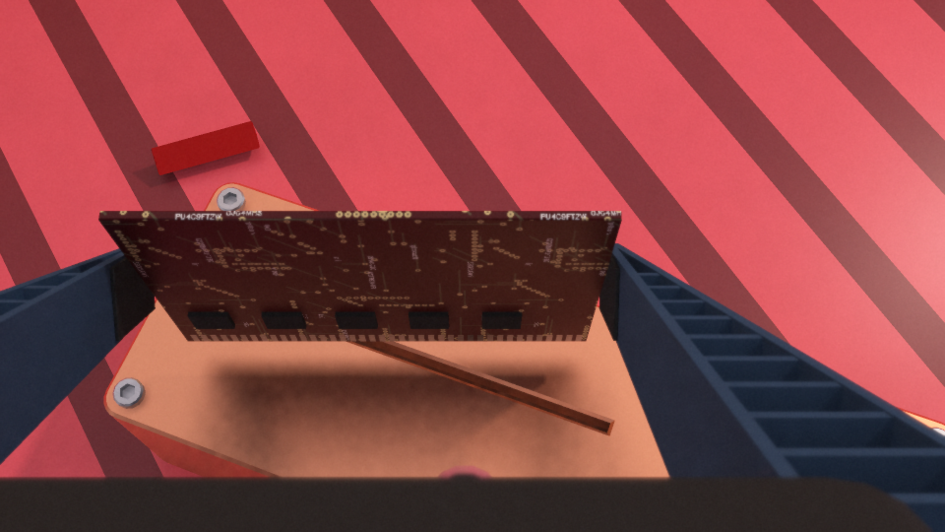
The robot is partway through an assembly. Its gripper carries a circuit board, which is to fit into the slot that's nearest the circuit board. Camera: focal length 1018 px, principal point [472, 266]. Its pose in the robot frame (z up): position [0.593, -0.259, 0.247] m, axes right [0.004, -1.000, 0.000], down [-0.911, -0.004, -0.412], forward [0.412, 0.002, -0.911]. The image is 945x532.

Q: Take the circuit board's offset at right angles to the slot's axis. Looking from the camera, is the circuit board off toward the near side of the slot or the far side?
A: Far side
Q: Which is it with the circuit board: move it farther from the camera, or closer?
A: Move it closer to the camera, 3.1 mm.
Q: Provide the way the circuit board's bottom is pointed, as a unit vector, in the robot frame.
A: [0.00, 0.00, -1.00]
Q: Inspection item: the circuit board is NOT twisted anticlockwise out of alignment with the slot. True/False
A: False
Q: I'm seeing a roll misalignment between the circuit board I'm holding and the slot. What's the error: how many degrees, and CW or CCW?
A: 20° CCW
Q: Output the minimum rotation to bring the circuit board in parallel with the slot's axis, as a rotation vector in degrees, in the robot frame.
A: [0, 0, 0]
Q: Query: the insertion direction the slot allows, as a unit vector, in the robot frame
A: [0.00, 0.00, -1.00]
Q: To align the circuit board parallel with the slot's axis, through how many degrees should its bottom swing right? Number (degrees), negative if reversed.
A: 0
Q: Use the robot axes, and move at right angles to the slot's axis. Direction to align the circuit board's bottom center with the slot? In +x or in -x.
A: -x
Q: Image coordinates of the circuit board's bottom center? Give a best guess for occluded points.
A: [387, 338]
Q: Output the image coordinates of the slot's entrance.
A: [424, 361]
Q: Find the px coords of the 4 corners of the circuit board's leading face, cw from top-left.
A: [198, 334], [576, 334], [576, 341], [197, 341]
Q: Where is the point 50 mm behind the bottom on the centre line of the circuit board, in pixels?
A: [363, 230]
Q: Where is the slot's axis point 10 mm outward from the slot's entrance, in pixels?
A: [422, 345]
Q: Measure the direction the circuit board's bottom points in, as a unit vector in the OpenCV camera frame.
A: [0.00, 0.41, 0.91]
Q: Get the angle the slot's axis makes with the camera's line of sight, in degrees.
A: 19 degrees
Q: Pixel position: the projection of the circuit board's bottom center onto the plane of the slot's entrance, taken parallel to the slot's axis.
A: [390, 353]
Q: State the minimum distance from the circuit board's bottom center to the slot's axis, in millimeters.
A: 7.6 mm
